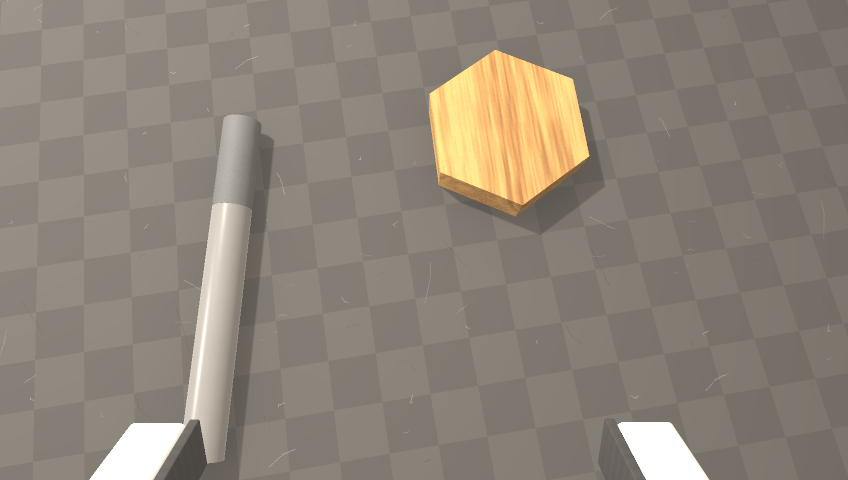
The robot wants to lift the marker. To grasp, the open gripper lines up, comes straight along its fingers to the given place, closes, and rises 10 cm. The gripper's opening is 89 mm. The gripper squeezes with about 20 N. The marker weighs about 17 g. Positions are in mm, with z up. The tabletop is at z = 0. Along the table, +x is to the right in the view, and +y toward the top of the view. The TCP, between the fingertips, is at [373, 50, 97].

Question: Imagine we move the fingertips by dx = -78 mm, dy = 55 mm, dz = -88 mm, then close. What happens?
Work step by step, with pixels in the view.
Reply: Open fingertips: [112, 272] and [329, 272]
Their height above the table: 9 mm
Way in: clear.
The fingers overlap it by 13 mm from their tips.
Width at the pads: 15 mm
Once gripped, the pads press on it head-on.
Weight: about 17 g
Center of mass: [223, 277]
The pads can hold that.
Answer: It's held firmly, and lifts cleanly.
